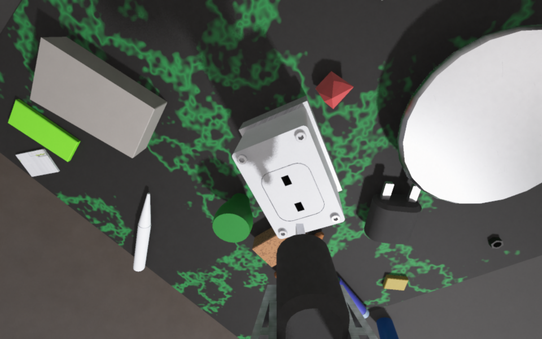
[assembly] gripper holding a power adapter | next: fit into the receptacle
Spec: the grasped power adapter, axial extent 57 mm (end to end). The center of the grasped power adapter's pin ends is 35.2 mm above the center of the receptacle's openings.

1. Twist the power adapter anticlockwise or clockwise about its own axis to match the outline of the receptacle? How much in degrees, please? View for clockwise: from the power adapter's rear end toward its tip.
Anticlockwise, 24.0°
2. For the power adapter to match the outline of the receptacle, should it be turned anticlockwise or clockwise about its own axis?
Anticlockwise
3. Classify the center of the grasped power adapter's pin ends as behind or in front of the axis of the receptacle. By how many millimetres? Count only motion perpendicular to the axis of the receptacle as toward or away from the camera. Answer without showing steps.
Behind, 10 mm
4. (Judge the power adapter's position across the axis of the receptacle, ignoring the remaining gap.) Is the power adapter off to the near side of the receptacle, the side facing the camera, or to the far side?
far
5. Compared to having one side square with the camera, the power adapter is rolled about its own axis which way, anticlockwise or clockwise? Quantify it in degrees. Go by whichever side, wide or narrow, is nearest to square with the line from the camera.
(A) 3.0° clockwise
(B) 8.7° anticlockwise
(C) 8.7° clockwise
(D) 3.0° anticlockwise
C
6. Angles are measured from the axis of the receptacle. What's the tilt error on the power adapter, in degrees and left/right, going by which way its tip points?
5.0° left
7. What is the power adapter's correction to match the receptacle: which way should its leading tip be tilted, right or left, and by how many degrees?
Right, 5.0 degrees
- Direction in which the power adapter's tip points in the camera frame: [0.00, -0.32, 0.95]
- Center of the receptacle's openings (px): (293, 194)
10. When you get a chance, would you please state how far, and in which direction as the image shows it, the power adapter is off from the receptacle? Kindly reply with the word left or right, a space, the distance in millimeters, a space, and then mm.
right 4 mm
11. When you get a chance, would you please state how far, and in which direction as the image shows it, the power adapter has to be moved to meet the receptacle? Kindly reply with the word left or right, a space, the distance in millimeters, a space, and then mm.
left 4 mm
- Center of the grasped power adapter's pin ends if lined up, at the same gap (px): (291, 230)
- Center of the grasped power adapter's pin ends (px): (298, 245)
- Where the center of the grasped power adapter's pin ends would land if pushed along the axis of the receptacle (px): (298, 206)
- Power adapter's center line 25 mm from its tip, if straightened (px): (298, 284)
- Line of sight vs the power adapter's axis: 35.6°
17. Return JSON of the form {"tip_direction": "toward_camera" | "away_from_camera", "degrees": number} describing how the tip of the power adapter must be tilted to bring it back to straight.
{"tip_direction": "toward_camera", "degrees": 9.6}
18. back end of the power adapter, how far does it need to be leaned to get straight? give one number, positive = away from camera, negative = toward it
+9.6°
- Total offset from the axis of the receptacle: 11 mm
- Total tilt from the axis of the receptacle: 10.8°
